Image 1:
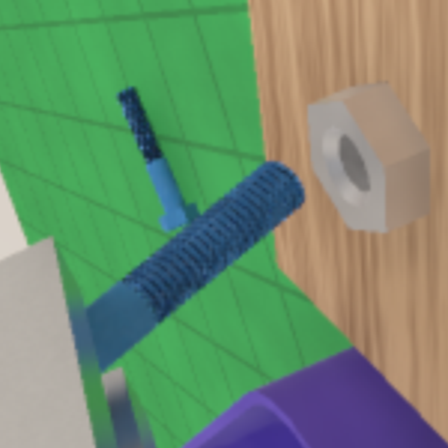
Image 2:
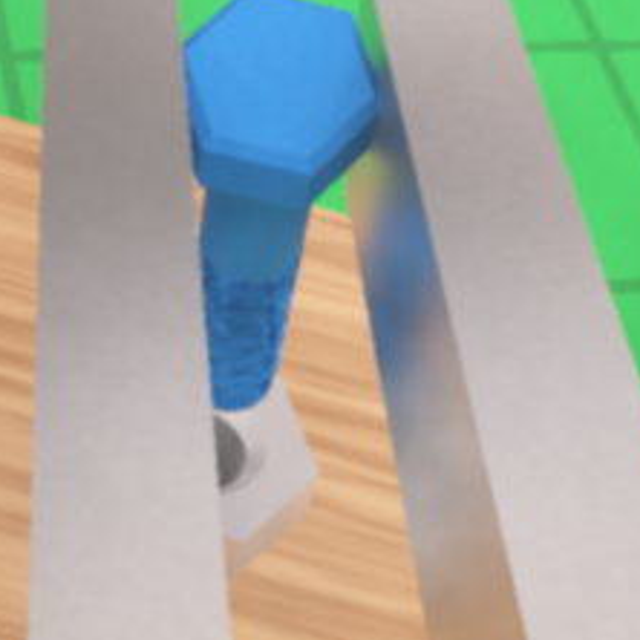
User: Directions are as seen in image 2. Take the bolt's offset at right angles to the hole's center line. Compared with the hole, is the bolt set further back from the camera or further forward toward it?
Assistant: Further back
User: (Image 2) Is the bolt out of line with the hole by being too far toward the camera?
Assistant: No
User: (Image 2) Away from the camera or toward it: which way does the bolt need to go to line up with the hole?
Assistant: toward
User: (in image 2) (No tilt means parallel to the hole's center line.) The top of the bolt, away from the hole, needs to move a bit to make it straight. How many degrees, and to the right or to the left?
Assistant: 3° to the right
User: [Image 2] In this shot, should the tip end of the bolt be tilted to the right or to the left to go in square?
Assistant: It should be tilted to the left.
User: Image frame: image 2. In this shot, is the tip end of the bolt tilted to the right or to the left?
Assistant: It's tilted to the right.
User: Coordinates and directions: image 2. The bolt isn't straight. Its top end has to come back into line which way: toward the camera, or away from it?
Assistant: away
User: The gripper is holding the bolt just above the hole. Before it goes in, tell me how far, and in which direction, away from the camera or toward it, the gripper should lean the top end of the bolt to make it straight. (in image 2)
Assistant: 18 degrees, away from the camera
